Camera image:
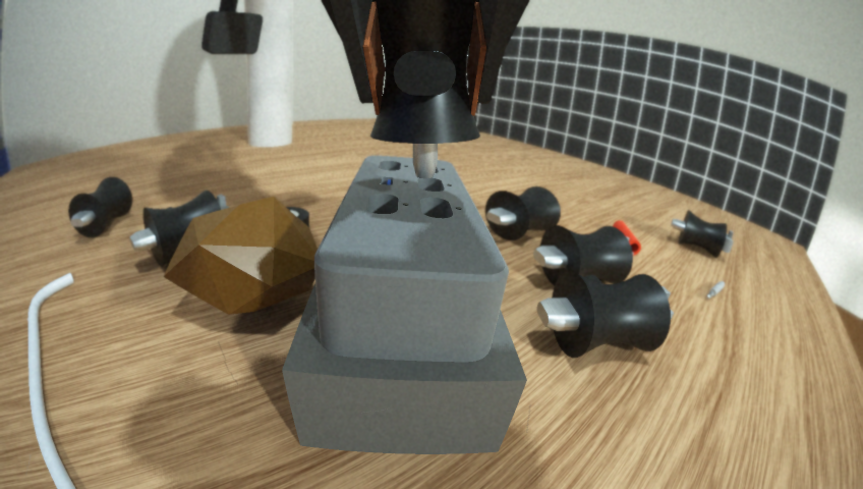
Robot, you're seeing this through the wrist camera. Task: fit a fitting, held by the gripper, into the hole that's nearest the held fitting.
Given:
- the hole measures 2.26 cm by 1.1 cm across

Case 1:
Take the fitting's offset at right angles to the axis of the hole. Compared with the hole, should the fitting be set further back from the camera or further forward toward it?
Further forward
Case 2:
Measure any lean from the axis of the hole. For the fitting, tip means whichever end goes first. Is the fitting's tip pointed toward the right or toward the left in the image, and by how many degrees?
Toward the right, 5°
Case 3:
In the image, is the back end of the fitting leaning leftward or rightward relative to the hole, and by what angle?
Leftward, 5°
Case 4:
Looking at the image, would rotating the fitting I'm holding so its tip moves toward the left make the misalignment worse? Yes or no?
No
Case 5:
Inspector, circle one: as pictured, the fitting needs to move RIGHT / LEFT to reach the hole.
Right
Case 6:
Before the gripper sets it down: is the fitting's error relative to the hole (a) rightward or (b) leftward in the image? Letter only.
b
